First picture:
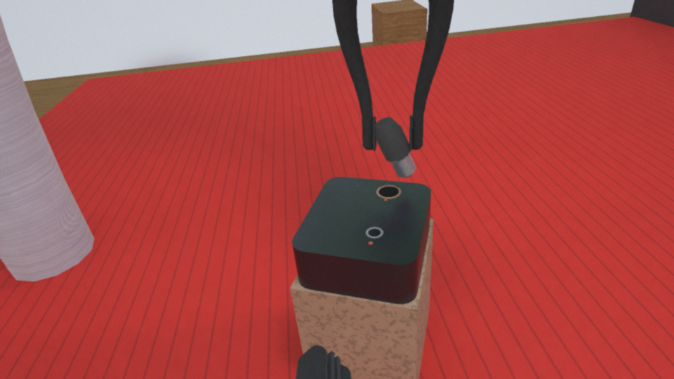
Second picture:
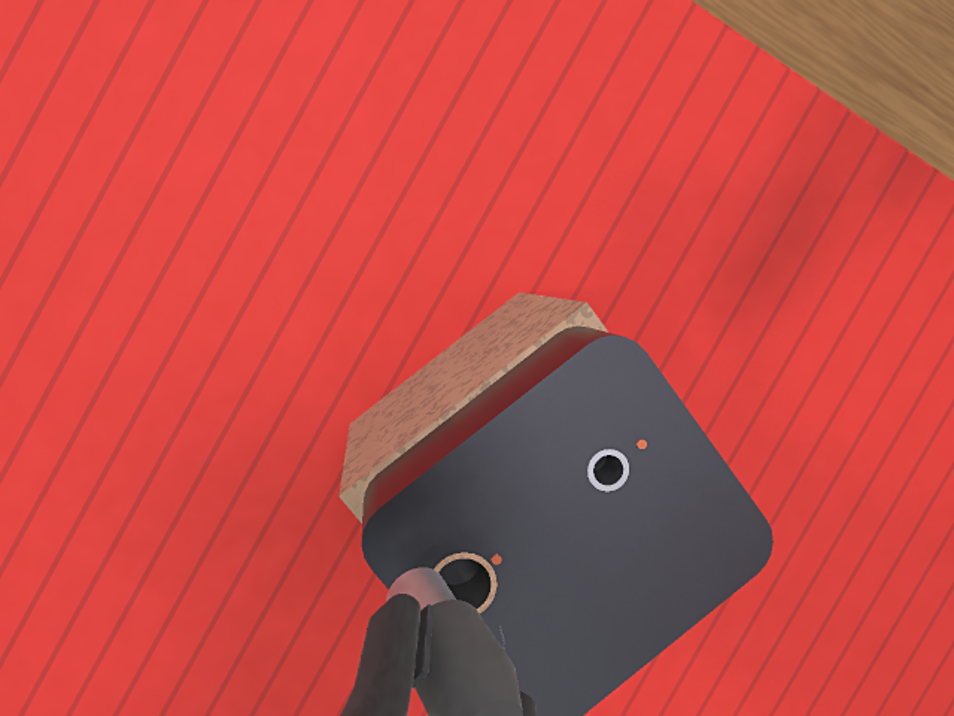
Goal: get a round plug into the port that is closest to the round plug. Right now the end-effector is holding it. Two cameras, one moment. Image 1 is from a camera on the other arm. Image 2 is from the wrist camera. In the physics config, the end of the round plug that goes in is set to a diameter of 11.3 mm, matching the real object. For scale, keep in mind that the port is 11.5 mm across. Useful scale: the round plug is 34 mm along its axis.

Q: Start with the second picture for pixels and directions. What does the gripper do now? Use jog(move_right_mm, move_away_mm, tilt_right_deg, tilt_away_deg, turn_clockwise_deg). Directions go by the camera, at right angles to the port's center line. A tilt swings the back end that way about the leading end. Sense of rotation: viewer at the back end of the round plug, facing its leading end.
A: jog(9.5, 6.1, -14, -17, 0)

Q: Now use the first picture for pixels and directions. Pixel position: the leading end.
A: [407, 173]

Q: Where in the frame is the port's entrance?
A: [388, 191]

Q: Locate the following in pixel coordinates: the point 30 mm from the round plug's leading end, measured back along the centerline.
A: [386, 128]

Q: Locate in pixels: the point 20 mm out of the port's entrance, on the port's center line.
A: [388, 160]

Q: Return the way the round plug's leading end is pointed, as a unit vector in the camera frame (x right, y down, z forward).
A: [0.45, 0.76, 0.48]

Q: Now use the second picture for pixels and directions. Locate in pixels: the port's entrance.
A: [462, 586]

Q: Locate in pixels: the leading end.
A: [412, 588]

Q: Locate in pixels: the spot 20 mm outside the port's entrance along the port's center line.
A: [476, 634]

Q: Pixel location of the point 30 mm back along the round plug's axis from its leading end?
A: [481, 706]

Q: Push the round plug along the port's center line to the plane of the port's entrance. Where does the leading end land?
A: [409, 568]

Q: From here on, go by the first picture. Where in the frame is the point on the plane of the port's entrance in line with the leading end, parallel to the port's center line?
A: [407, 187]
